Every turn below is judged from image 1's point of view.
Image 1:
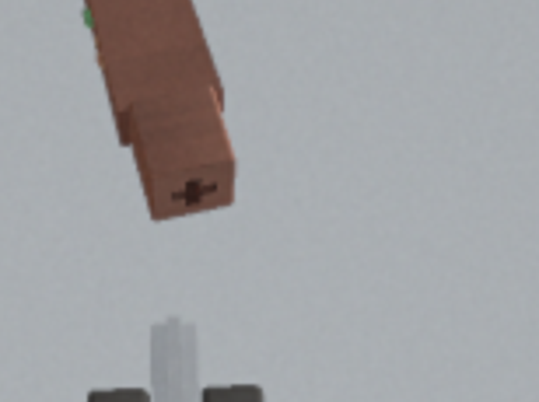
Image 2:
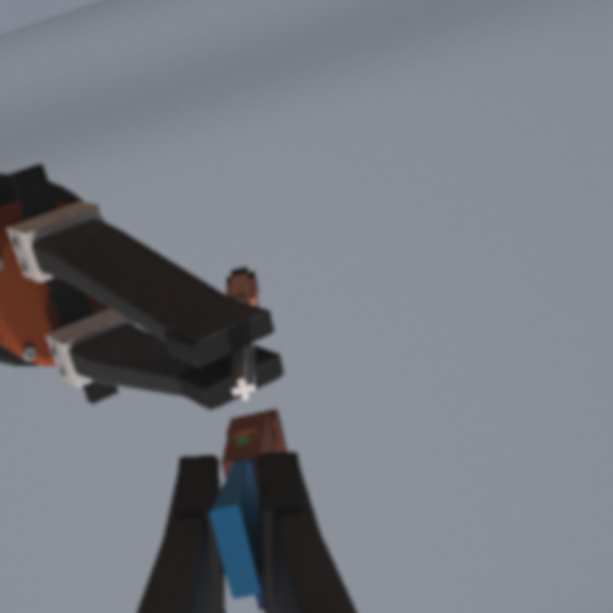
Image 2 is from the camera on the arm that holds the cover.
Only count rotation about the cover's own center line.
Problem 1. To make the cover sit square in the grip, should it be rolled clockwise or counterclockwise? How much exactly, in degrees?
counterclockwise, 11 degrees
